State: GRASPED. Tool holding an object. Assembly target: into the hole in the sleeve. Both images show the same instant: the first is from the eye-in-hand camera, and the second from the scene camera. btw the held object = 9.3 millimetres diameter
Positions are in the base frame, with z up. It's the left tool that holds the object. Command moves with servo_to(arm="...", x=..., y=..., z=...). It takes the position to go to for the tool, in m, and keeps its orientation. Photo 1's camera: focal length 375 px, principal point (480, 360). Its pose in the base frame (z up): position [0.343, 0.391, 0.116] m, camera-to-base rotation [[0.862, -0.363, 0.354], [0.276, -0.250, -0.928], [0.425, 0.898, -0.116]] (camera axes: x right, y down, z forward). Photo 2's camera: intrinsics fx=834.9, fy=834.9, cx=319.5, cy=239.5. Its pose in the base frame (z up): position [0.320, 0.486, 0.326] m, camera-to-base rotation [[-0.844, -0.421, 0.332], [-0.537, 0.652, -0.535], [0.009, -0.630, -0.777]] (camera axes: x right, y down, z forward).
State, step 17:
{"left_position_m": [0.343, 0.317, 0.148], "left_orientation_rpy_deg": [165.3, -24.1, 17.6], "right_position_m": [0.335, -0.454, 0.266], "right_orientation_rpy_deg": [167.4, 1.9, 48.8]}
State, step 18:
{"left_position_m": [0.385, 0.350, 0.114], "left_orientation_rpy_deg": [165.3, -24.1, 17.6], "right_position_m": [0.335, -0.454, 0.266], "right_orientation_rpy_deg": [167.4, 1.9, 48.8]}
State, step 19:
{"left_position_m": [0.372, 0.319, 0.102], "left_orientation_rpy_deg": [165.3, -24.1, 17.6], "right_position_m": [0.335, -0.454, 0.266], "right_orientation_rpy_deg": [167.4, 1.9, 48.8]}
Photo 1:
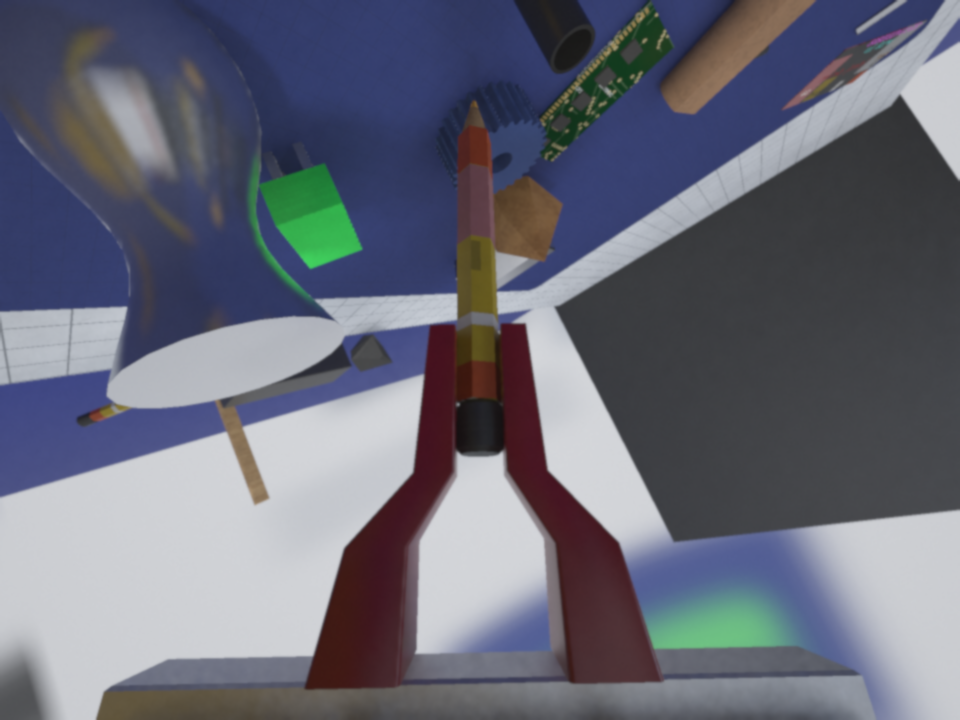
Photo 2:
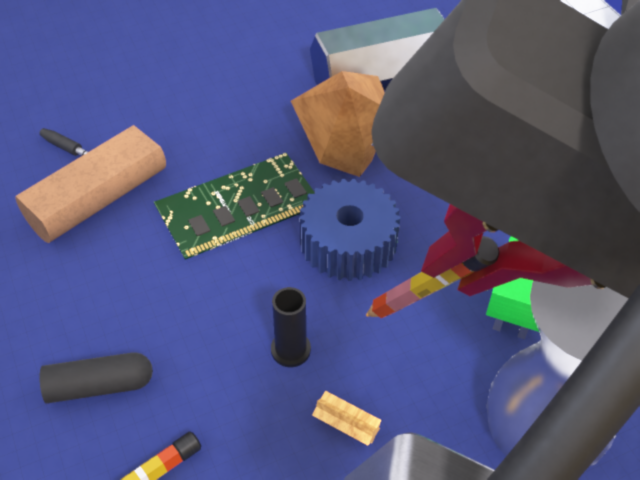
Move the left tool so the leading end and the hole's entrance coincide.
servo_to(arm="left", x=0.405, y=0.328, z=0.098)
